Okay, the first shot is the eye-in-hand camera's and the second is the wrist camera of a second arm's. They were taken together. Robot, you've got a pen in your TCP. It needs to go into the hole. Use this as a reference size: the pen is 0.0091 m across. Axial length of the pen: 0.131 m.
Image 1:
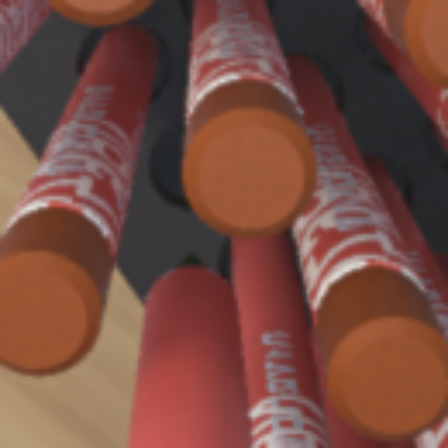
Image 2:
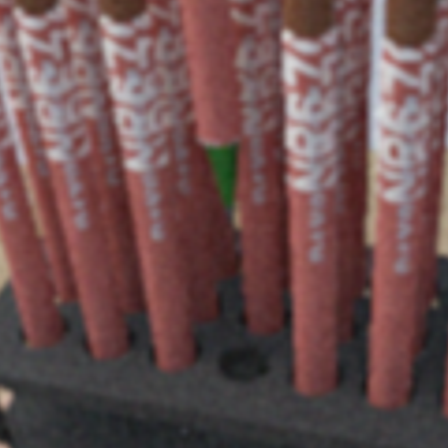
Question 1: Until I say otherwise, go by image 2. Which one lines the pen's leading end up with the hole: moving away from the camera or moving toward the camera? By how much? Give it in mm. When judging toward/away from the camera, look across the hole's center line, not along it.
Toward, 0.1 mm

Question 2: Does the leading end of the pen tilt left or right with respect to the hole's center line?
Right

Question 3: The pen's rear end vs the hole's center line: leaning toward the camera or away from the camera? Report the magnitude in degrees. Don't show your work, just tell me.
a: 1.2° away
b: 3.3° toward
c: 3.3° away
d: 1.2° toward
c
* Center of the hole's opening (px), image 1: x=194, y=167
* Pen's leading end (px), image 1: x=192, y=256
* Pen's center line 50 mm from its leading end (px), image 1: x=190, y=423
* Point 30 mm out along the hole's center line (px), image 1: x=192, y=228
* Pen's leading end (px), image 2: x=232, y=225
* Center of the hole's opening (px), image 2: x=244, y=363
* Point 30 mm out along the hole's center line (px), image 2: x=236, y=265
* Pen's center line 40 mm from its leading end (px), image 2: x=211, y=44
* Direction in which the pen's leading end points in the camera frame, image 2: [0.08, 0.75, 0.65]
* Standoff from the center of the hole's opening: 40.7 mm
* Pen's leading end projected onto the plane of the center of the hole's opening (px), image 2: x=244, y=362
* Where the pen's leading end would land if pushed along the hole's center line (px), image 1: x=195, y=166

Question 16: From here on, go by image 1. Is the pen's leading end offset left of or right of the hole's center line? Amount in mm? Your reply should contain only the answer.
Right, 0.1 mm
